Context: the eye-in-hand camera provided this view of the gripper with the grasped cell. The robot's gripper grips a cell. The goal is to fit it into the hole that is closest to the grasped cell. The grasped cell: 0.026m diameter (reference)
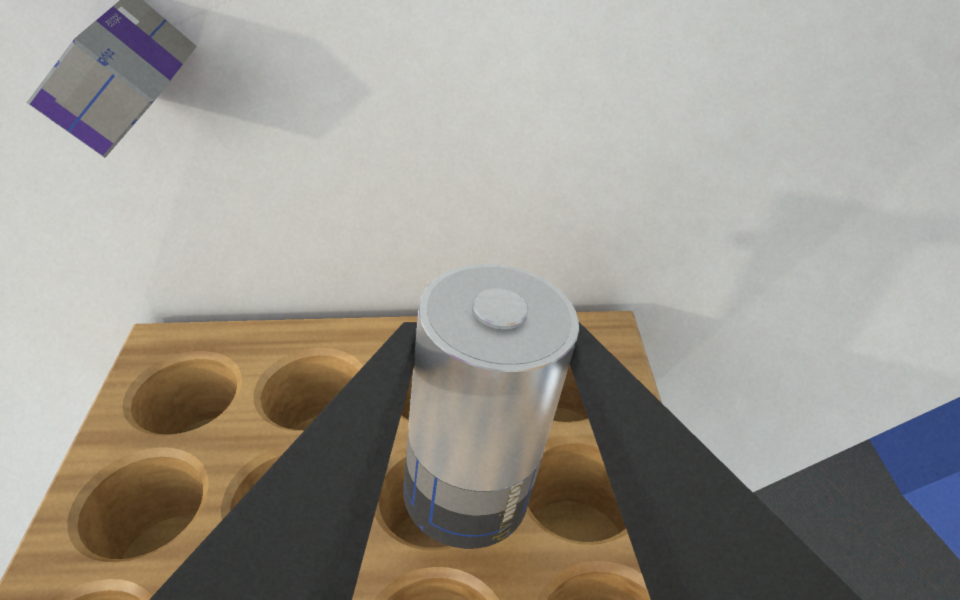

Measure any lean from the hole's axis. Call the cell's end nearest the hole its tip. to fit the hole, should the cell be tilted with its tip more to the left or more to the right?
right

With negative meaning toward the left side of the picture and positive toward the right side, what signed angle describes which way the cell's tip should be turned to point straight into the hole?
+7°

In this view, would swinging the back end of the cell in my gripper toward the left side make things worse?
No

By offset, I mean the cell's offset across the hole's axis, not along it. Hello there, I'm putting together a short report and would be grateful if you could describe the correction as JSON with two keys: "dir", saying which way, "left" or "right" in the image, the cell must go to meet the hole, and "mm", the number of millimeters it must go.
{"dir": "left", "mm": 6.4}

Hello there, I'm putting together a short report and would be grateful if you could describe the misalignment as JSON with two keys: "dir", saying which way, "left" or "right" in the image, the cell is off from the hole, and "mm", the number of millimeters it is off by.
{"dir": "right", "mm": 6.4}

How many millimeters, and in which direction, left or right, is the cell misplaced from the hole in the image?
6.4 mm, right

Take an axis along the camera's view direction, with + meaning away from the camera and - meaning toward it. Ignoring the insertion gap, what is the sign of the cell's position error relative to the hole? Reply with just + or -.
-

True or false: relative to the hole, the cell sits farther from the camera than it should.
False

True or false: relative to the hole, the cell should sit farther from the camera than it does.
True
